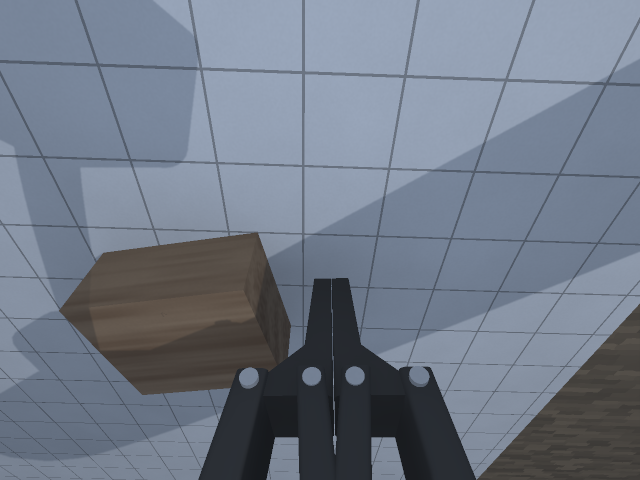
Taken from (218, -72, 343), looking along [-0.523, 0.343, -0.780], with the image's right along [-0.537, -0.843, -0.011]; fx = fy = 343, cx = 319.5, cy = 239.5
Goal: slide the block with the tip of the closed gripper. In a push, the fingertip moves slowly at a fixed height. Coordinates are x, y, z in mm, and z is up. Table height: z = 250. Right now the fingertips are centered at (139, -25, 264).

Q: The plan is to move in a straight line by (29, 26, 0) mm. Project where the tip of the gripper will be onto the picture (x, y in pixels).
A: (218, 281)

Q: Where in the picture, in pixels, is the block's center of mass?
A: (196, 319)

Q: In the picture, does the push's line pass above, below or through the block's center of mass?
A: Above it

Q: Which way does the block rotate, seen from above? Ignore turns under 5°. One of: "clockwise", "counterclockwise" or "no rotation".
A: counterclockwise
